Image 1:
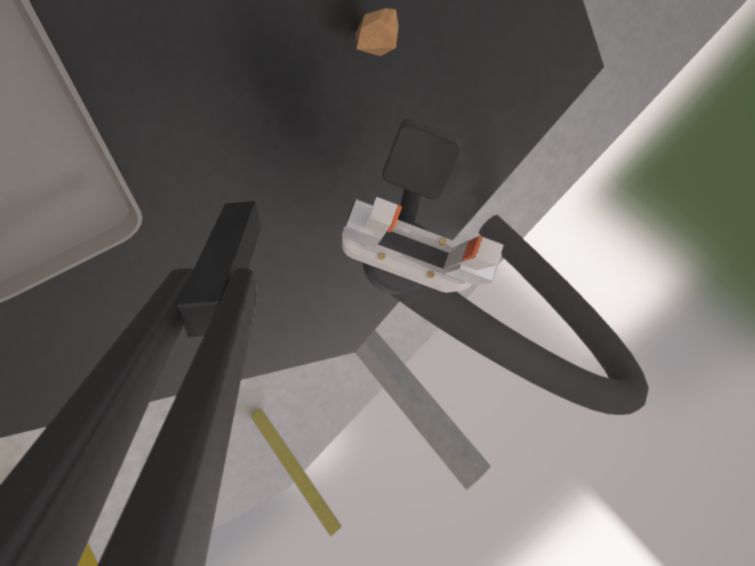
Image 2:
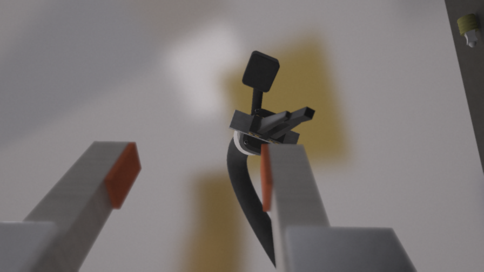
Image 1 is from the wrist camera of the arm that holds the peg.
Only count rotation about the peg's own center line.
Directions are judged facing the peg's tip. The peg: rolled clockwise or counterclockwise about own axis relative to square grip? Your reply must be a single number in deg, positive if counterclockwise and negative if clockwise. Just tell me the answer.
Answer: -4
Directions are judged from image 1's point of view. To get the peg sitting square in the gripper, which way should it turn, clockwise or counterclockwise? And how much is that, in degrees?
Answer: Clockwise, 4°
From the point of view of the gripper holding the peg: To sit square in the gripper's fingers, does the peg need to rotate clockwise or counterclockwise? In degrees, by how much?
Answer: Clockwise, 4°
